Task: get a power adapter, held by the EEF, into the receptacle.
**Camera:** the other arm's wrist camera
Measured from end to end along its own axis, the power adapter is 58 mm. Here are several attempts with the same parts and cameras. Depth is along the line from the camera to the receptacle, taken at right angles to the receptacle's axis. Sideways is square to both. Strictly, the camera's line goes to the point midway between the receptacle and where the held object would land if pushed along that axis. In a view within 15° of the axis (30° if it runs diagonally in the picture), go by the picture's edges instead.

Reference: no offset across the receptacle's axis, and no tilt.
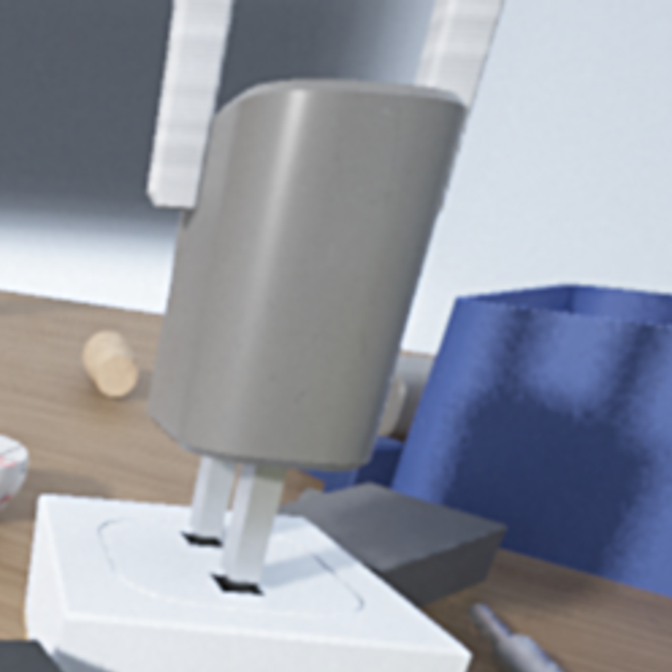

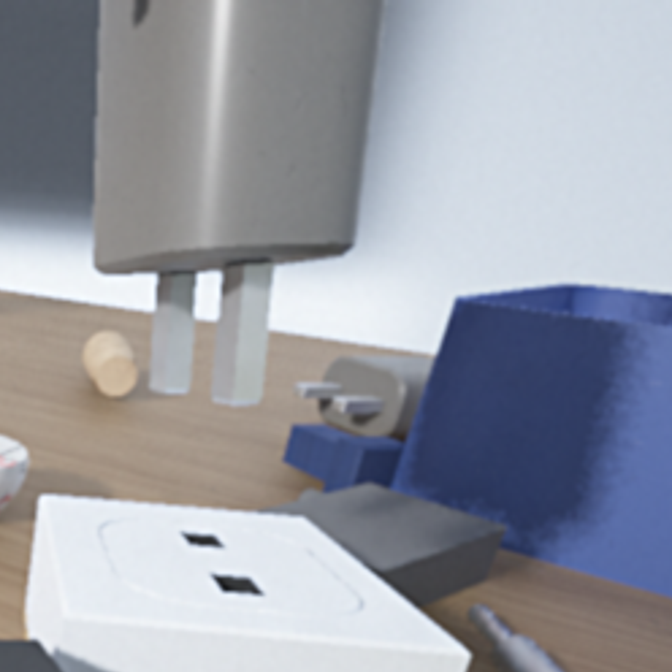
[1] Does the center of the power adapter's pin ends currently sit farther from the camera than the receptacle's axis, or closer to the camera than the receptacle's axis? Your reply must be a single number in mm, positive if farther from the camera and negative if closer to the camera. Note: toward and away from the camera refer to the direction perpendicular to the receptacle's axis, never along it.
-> 0.7

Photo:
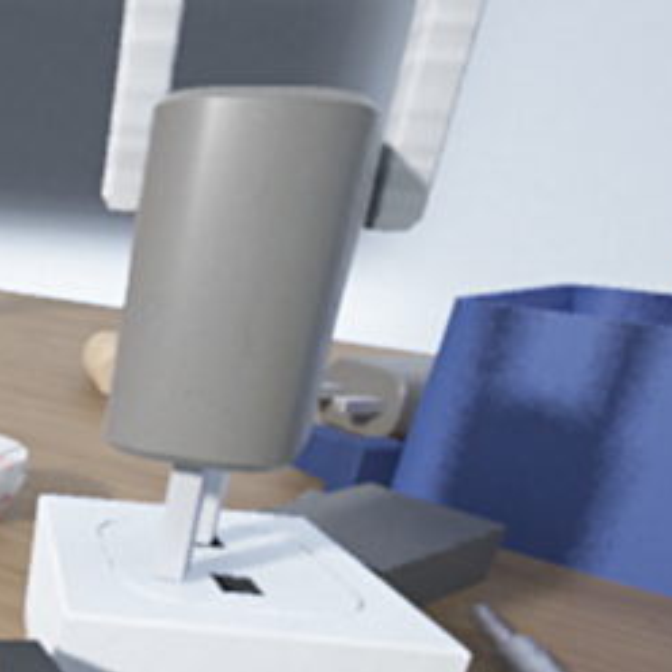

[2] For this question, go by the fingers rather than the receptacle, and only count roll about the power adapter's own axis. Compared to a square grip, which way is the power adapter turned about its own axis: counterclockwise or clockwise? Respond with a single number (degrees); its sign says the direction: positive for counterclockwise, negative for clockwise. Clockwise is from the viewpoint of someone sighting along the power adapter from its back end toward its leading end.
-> -23

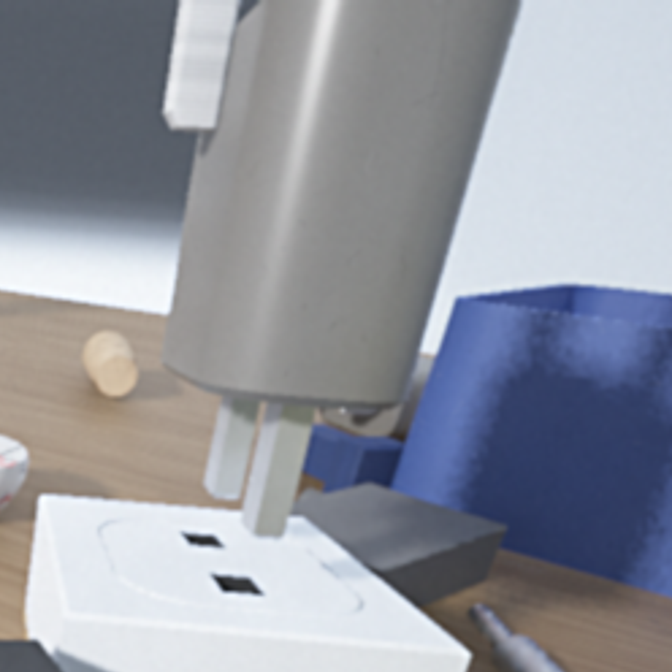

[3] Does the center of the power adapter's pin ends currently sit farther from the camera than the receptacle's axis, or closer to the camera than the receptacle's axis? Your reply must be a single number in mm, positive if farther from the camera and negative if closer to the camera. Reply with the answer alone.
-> -6.2

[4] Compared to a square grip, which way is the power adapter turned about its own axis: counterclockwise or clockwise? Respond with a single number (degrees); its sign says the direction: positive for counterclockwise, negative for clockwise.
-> 0

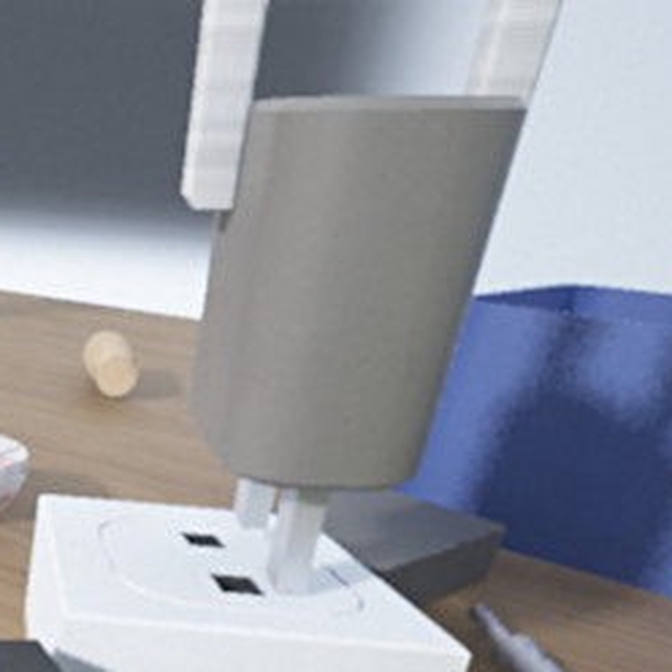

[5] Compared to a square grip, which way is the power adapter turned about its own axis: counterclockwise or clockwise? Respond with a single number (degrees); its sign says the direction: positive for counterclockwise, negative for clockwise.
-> 0

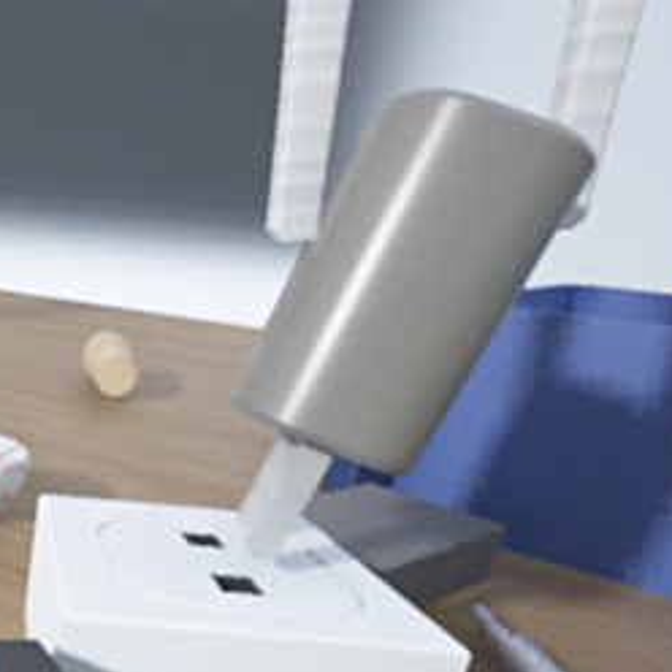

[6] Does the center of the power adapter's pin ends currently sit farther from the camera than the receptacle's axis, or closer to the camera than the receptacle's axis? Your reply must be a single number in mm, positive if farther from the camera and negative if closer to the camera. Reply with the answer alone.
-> 8.5

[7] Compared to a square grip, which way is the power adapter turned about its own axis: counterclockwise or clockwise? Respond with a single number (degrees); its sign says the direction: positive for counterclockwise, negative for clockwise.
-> -12

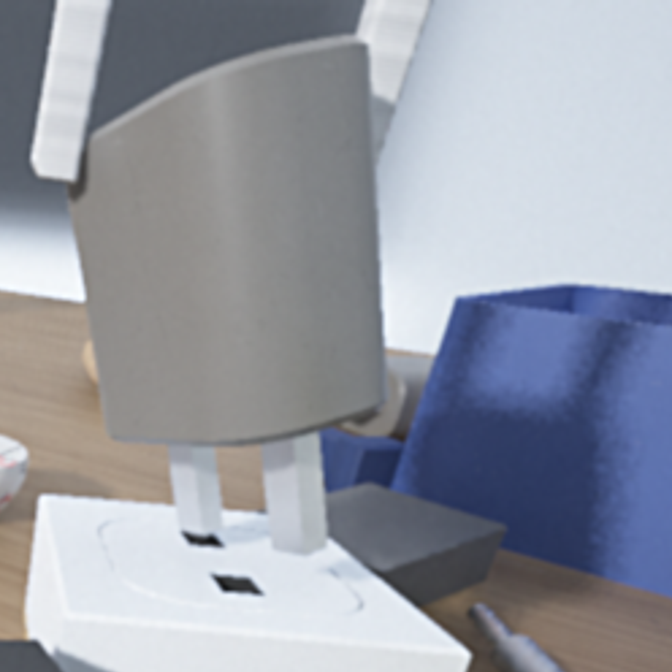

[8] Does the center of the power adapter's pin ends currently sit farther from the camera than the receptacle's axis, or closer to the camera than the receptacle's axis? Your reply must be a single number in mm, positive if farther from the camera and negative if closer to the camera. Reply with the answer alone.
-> -1.4

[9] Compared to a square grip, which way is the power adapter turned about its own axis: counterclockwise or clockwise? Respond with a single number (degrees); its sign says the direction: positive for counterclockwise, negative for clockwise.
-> 24

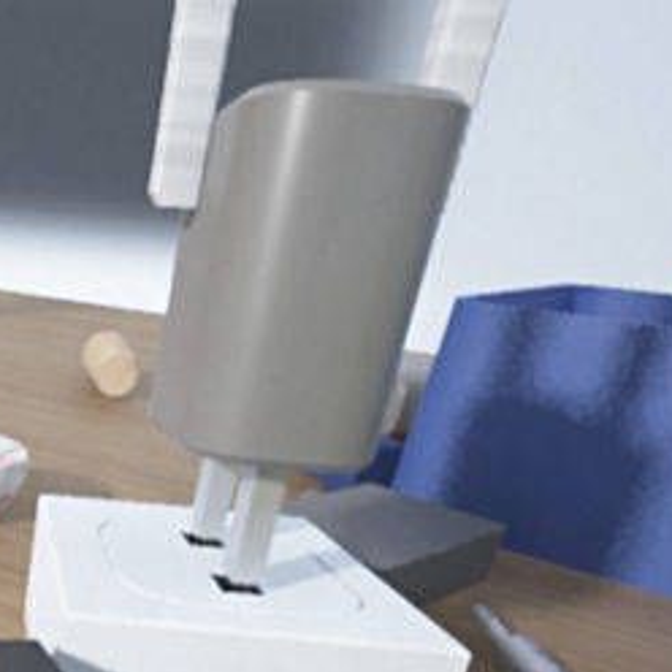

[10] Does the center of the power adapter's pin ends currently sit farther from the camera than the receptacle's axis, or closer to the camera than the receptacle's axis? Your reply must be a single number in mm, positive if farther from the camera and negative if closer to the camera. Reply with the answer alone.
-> -0.5

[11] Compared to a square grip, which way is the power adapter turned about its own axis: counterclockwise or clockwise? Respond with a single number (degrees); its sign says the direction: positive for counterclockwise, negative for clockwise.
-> 0
